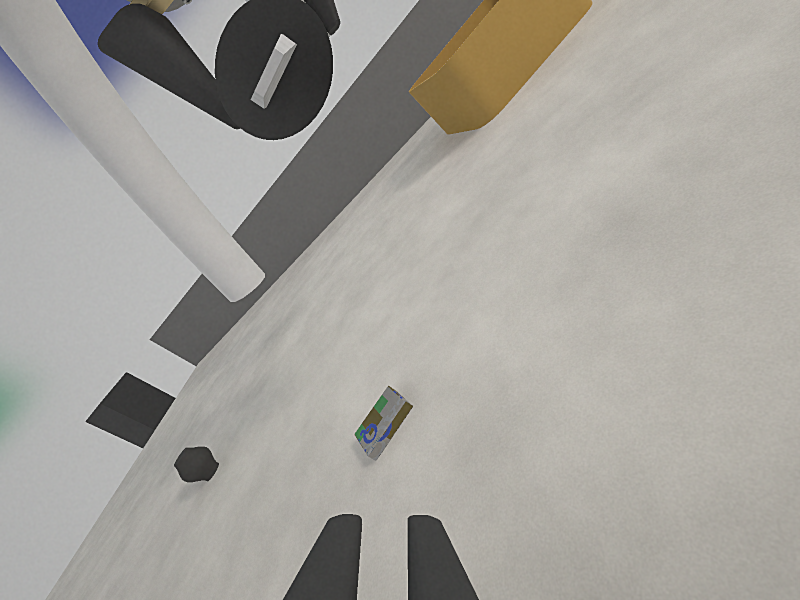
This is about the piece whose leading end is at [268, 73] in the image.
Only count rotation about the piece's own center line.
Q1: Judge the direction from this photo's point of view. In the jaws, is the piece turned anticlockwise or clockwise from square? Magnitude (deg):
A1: anticlockwise, 16.1 degrees
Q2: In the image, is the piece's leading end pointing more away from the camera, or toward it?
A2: toward
